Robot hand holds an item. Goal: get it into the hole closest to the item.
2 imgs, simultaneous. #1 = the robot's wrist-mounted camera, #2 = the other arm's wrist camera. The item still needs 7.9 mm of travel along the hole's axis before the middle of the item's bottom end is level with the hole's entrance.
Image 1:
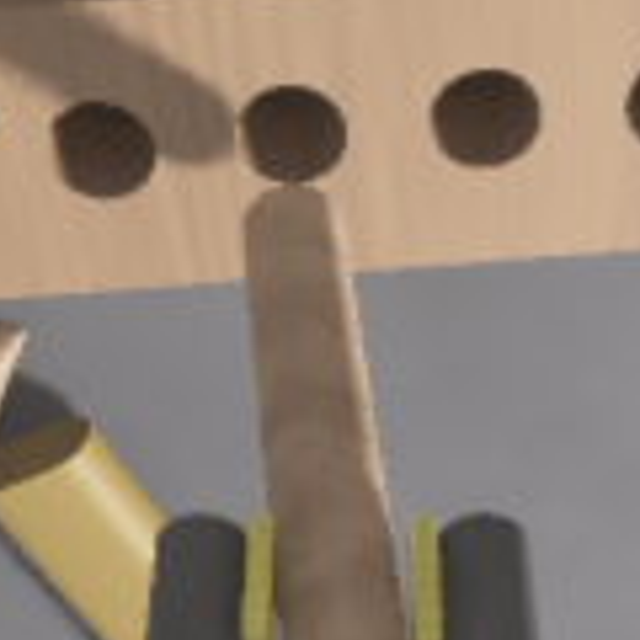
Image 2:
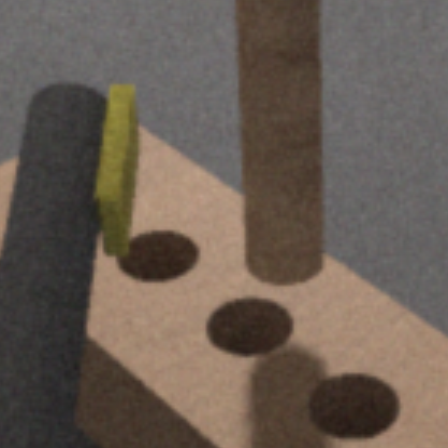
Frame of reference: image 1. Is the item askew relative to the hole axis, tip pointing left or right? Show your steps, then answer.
Tip at [291, 222]
50 mm back along its center line: [331, 542]
If it were straight, that would be at [279, 516]
The difference has a component of 54.0 px right
At about 10.48 px/mm, that's 54.0 / 10.48 = 5.2 mm
Its tail end leans asin(5.2 / 50) = 6° that way, so its tip points left
So: Left
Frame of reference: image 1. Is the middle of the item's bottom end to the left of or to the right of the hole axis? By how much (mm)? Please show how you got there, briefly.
Tip at [291, 222], hole at [291, 135]
Gap along the axis ≈ 7.9 mm
Pushed straight in, it lands at [292, 185]
Its miss has a component of 2.7 px right
Scale that way ≈ 8.48 px/mm
Offset = 2.7 / 8.48 = 0.3 mm
So: Right, 0.3 mm
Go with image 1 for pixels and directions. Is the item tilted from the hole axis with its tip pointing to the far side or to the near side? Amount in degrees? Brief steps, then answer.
If it were straight, the item would be seen about 33° from end-on
It's seen about 38° from end-on
Its tail end leans 38 - 33 = 5° to the far side, so its tip points to the near side
So: Near side, 5 deg
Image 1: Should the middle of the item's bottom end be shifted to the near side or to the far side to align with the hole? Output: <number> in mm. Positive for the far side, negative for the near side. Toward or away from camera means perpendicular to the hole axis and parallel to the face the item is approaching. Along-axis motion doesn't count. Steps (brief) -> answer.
Image 1: tip at [291, 222], hole at [291, 135]
Image 2: tip at [285, 266], hole at [249, 326]
Let g be the gap along the axis, d the offset away from image 1's camera, and s the offset to the right in image 1
s ≈ 0.3 mm
In image 1 it looks 9.8 mm out along the axis: 0.51 g + 0.86 d = 9.8
In image 2 it looks 8.3 mm out along the axis: 0.75 g + 0.32 d + 0.57 s = 8.3
Solving: g = 8.0 mm, d = 6.7 mm
So: -6.7
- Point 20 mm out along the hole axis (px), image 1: [287, 231]
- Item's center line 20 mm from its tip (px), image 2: [281, 146]
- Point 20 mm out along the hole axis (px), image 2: [244, 218]
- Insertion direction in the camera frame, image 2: [0.02, 0.84, 0.54]
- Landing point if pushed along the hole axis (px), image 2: [286, 308]
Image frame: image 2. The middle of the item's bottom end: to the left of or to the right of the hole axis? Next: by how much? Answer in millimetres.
Right, 5.6 mm
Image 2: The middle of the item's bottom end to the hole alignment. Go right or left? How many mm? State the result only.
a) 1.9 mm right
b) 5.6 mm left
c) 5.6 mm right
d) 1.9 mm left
b
